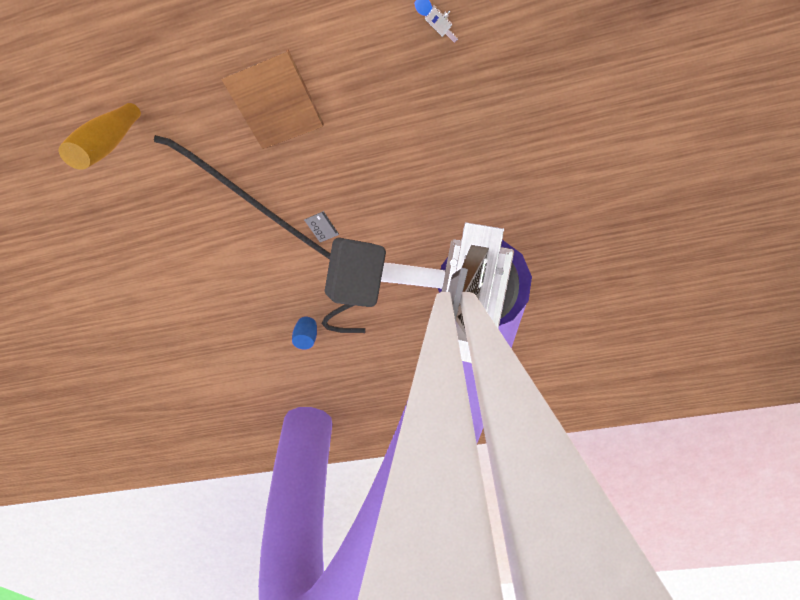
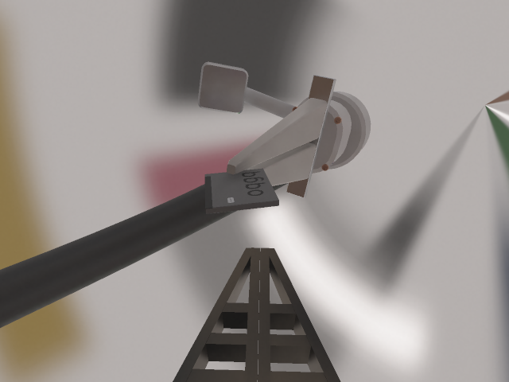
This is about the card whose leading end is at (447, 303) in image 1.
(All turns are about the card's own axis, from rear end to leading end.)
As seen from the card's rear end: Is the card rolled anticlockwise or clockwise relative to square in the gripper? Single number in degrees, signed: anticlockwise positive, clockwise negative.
-14
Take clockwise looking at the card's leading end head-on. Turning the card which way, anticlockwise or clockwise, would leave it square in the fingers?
clockwise
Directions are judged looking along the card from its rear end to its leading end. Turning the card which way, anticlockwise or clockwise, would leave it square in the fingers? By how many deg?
anticlockwise, 14°
